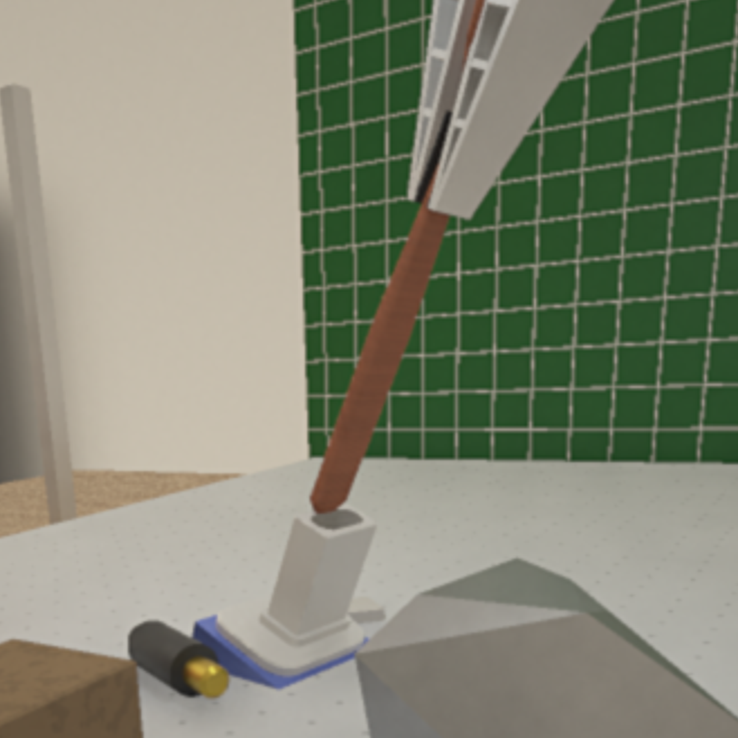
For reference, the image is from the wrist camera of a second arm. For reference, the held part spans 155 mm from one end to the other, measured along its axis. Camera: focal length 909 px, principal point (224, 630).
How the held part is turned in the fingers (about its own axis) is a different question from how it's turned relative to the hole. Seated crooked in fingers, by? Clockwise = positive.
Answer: -13°

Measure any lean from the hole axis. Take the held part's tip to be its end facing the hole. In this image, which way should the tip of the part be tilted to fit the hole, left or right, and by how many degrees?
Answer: Right, 3 degrees

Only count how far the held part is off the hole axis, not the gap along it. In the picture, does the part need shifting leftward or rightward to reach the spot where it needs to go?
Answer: It needs shifting rightward.
